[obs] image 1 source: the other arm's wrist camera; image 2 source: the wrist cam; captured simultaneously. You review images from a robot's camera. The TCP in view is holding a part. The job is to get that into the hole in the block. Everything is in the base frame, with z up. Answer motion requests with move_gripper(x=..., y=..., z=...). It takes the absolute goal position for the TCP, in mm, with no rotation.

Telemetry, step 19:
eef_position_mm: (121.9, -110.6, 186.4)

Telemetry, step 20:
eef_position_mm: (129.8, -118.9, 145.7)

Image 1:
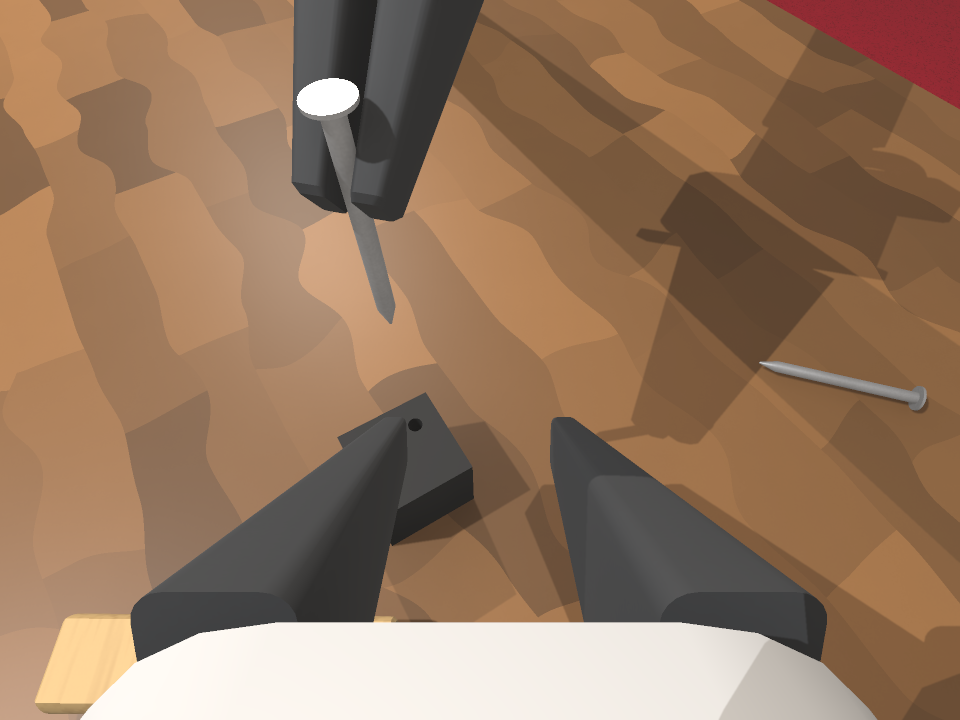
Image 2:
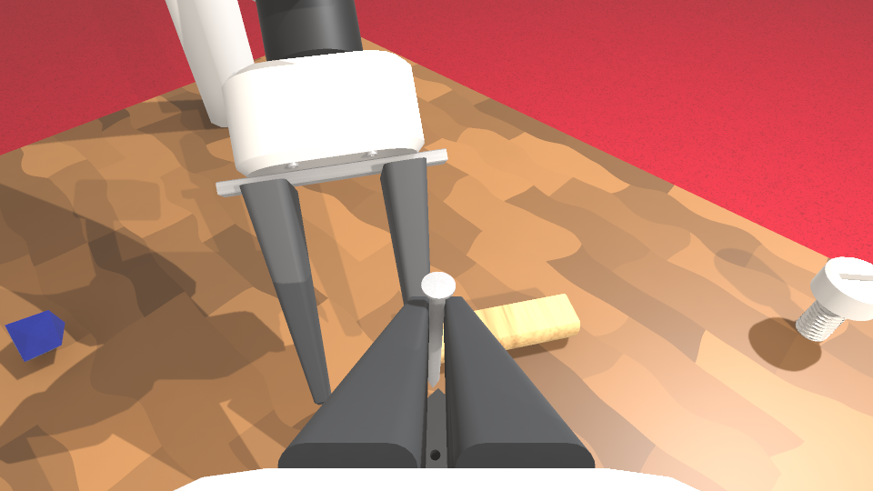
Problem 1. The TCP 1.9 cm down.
move_gripper(x=129.8, y=-118.9, z=126.7)

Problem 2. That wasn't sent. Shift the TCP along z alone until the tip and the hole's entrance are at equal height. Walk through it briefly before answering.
Now at (129.8, -118.9, 145.7)
Move by (0.0, 0.0, -67.7)
x: 129.8 + 0.0 = 129.8
y: -118.9 + 0.0 = -118.9
z: 145.7 - 67.7 = 78.0
Answer: move_gripper(x=129.8, y=-118.9, z=78.0)
